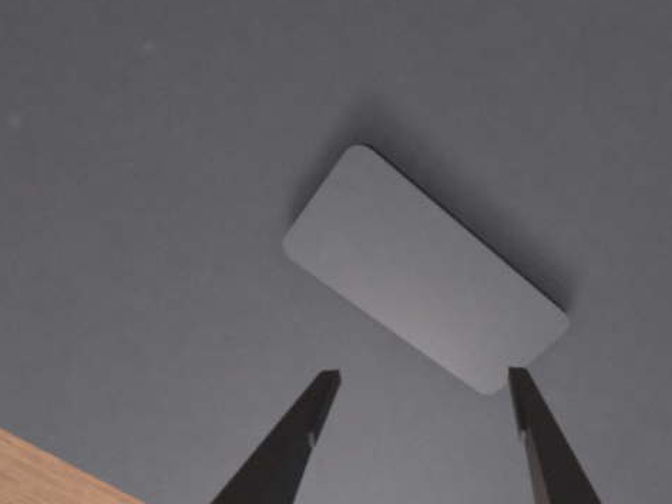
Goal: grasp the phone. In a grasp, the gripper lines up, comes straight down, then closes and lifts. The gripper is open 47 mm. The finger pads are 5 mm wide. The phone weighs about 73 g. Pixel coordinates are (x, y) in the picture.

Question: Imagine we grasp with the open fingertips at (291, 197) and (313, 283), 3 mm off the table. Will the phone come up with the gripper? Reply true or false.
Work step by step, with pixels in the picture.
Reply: Way in: clear.
The fingers overlap it by 5 mm from their tips.
They meet a corner or a slope.
That's too steep for friction to hold.
Answer: false
